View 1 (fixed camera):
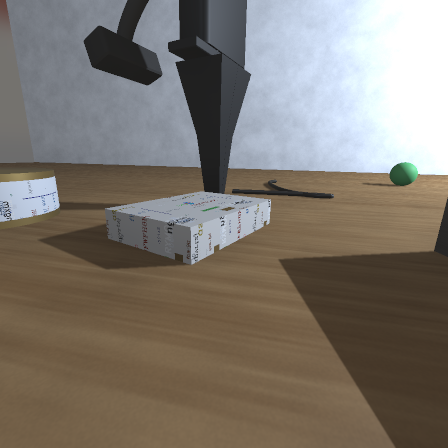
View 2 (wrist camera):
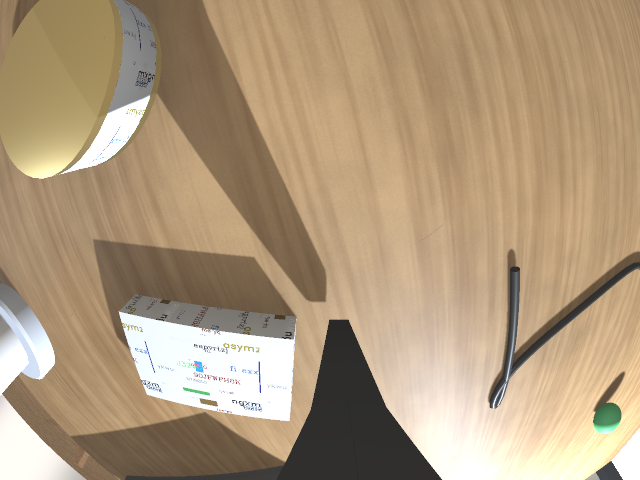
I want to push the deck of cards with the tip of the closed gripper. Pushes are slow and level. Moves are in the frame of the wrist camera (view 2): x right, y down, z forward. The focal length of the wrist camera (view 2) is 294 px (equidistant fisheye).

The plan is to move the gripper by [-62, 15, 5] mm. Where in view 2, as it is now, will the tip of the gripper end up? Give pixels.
[217, 351]

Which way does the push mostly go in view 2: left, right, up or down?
left

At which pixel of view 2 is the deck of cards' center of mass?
[210, 363]

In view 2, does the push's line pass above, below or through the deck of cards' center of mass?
Above it

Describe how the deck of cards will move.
It slides, and turns counterclockwise by about 10° (seen from above).
